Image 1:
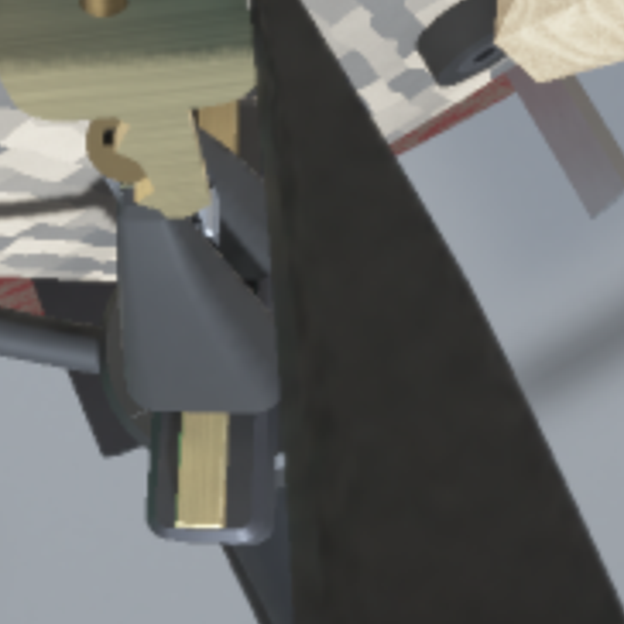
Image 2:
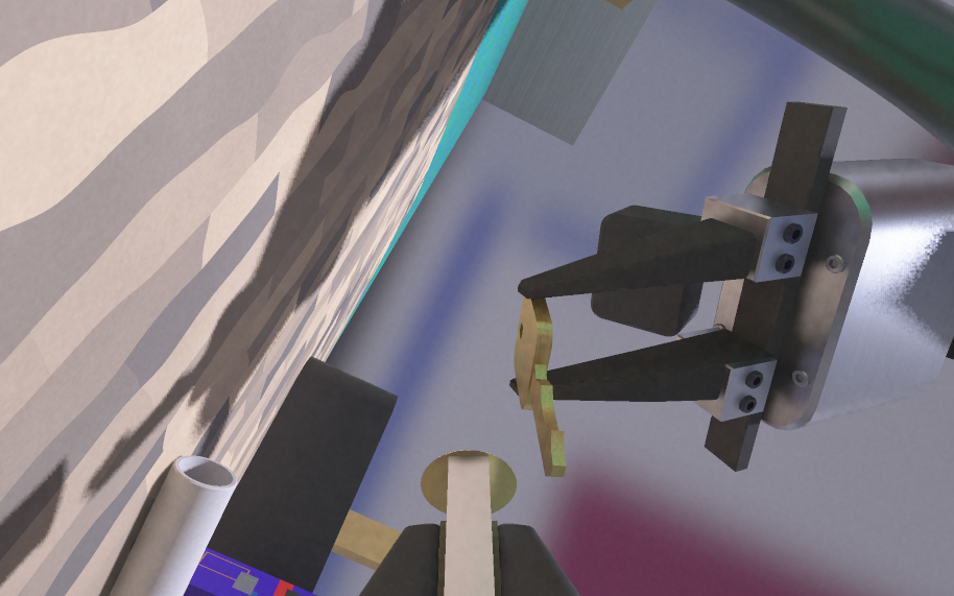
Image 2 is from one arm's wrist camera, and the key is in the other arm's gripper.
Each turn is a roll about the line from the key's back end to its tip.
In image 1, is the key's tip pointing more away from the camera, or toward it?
away
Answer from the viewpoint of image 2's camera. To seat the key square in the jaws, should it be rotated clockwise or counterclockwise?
counterclockwise
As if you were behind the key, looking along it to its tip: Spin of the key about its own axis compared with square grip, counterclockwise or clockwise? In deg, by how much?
counterclockwise, 3 degrees
